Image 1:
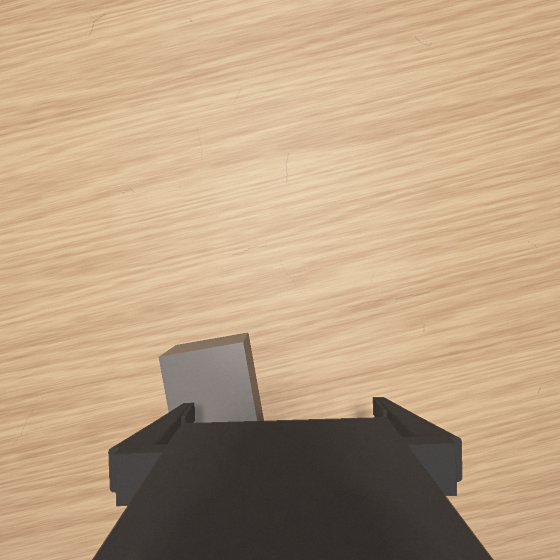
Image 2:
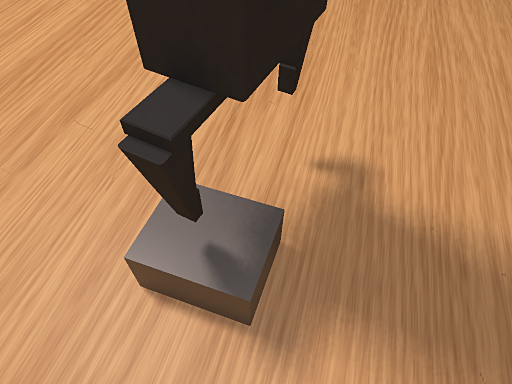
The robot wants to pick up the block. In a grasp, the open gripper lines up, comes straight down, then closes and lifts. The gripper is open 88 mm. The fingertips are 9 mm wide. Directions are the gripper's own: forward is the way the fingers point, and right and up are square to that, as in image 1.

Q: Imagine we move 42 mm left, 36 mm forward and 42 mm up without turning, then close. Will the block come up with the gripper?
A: No

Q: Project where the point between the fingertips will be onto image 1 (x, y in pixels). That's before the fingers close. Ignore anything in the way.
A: (211, 316)

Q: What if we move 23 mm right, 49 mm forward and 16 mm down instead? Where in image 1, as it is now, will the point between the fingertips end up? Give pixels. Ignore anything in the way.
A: (318, 400)

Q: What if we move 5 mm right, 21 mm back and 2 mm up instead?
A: (295, 424)

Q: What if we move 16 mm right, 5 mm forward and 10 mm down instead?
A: (315, 423)
